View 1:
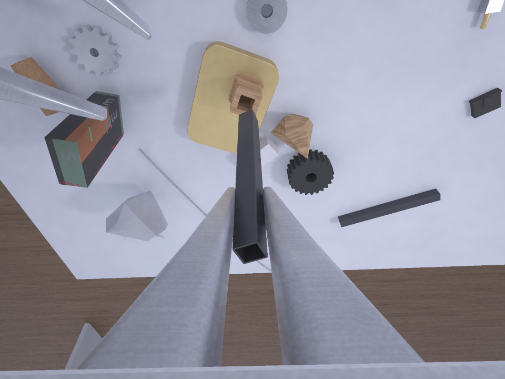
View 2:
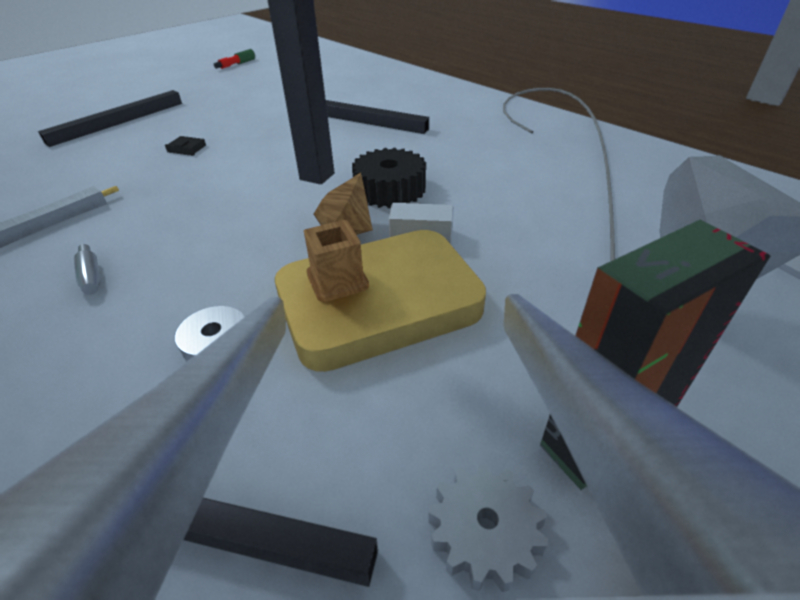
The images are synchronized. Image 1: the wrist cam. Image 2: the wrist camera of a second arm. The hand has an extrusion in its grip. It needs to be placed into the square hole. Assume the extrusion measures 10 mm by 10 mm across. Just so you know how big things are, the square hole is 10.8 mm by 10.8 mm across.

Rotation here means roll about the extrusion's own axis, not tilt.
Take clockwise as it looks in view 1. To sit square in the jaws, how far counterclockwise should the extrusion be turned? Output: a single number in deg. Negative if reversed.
-24
